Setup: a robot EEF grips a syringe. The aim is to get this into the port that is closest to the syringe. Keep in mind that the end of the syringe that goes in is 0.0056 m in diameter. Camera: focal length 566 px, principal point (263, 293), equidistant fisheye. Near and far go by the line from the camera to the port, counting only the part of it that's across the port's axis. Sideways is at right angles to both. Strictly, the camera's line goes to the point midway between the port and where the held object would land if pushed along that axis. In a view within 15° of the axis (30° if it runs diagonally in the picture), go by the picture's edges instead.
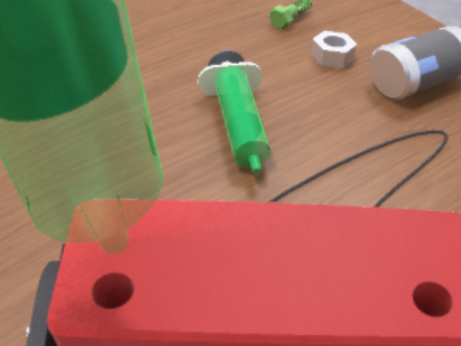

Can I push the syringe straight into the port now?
No. Tilt the syringe's tail end 4.5° right, pivoting on its tip. Shift the syringe 2.4 mm left and 3.4 mm toward the camera. Then push it straight in.
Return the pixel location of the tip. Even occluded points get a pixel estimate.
(115, 242)
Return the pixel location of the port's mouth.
(112, 290)
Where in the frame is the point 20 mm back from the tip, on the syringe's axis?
(80, 148)
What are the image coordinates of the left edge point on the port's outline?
(91, 296)
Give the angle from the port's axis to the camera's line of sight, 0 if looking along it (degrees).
36.1
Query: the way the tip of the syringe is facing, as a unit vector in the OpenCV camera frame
[0.03, 0.54, 0.84]
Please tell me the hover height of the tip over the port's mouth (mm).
7.3
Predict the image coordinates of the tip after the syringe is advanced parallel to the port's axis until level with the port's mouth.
(122, 270)
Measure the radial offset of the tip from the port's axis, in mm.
4.2
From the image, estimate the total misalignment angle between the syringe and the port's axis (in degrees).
4.5
